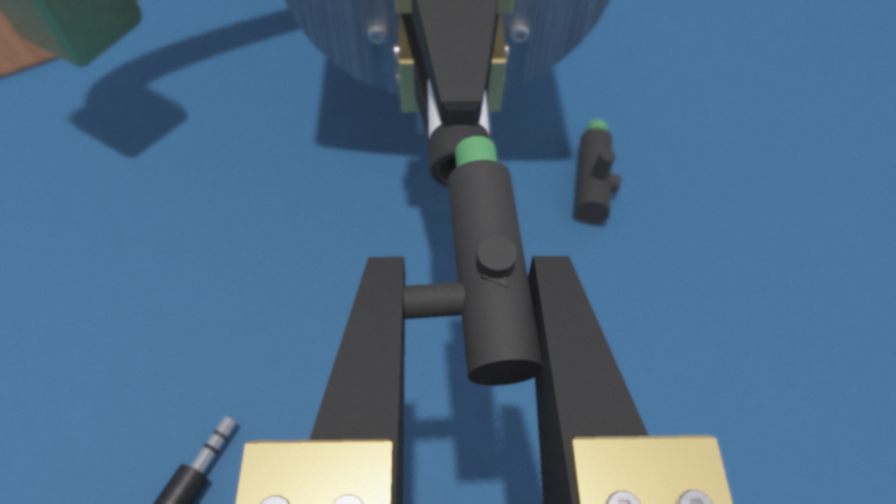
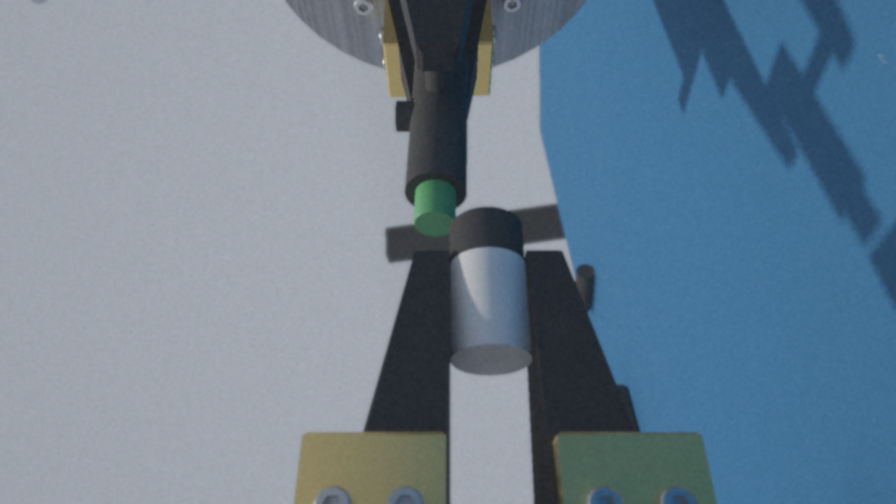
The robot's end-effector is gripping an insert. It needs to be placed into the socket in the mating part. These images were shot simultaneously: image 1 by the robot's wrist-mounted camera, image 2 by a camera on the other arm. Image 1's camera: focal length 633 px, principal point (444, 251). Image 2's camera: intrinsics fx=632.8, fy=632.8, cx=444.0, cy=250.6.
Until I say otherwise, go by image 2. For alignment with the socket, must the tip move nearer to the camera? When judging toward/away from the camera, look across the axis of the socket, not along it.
yes
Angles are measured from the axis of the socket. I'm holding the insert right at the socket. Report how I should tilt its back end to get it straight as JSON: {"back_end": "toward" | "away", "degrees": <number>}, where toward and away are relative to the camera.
{"back_end": "toward", "degrees": 3}
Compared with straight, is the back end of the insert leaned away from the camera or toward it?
Away from the camera
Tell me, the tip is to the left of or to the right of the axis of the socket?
left
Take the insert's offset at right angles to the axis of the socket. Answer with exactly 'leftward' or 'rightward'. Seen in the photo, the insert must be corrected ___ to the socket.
rightward
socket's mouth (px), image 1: (461, 171)
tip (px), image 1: (474, 148)
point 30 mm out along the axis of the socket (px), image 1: (468, 310)
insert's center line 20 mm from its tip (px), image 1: (487, 243)
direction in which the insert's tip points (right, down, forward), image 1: [-0.08, -0.86, 0.50]
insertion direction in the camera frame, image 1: [-0.03, -0.85, 0.53]
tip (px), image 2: (434, 224)
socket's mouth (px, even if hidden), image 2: (485, 226)
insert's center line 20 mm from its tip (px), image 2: (438, 141)
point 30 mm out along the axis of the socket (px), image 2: (480, 98)
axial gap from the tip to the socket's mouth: 1.9 mm
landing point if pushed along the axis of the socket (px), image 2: (434, 233)
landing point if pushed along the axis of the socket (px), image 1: (474, 140)
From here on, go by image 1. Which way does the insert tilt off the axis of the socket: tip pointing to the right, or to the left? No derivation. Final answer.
left
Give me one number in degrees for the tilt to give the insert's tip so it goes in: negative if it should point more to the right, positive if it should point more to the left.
-3°
